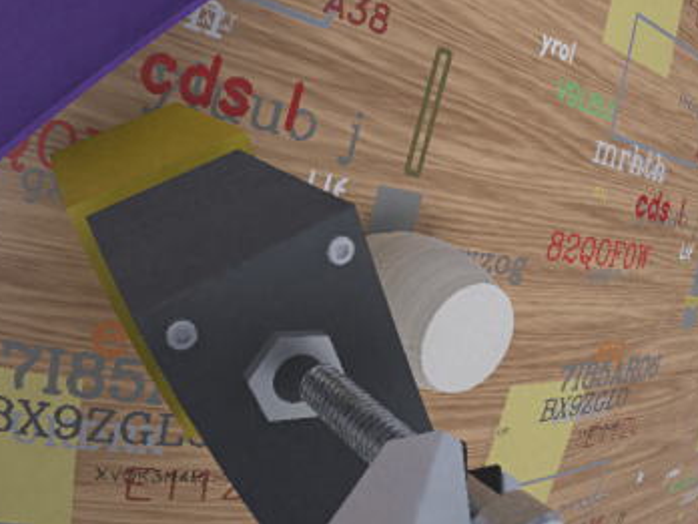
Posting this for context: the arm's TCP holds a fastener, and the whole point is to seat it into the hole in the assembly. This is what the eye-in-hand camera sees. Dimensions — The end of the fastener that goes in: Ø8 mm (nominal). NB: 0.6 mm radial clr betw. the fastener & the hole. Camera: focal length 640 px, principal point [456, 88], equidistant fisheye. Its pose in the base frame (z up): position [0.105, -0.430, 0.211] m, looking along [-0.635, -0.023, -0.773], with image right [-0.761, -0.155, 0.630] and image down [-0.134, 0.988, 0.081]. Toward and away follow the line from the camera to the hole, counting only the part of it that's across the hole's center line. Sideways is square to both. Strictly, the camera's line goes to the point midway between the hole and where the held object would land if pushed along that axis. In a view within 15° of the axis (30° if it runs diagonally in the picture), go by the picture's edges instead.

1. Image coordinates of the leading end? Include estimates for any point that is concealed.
[319, 383]

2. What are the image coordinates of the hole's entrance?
[298, 379]

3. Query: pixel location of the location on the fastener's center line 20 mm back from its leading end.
[392, 448]

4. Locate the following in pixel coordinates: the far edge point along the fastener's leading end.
[331, 395]

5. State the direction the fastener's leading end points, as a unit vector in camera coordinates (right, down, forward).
[-0.66, -0.14, 0.74]

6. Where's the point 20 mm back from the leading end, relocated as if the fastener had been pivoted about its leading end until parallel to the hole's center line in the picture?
[387, 444]

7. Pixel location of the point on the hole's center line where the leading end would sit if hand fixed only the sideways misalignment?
[302, 382]

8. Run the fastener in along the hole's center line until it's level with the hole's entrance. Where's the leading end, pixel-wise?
[315, 380]

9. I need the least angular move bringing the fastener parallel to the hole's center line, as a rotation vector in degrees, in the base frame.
[3, 3, 0]

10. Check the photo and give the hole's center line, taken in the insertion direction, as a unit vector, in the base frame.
[0.00, 0.00, -1.00]

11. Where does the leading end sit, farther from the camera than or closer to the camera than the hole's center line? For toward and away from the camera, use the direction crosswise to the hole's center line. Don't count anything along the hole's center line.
Farther

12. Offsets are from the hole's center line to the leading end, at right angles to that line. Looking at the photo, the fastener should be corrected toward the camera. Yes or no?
Yes

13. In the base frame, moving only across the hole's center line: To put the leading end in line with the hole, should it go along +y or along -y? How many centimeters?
0.06 cm -y

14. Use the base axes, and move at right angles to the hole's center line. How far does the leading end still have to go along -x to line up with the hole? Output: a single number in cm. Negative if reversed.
-0.32

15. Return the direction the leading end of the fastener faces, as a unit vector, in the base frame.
[0.05, -0.05, -1.00]

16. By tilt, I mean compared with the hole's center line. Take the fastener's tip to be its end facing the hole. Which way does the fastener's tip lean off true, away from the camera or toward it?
Toward

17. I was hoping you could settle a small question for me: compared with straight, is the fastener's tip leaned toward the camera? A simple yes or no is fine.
Yes
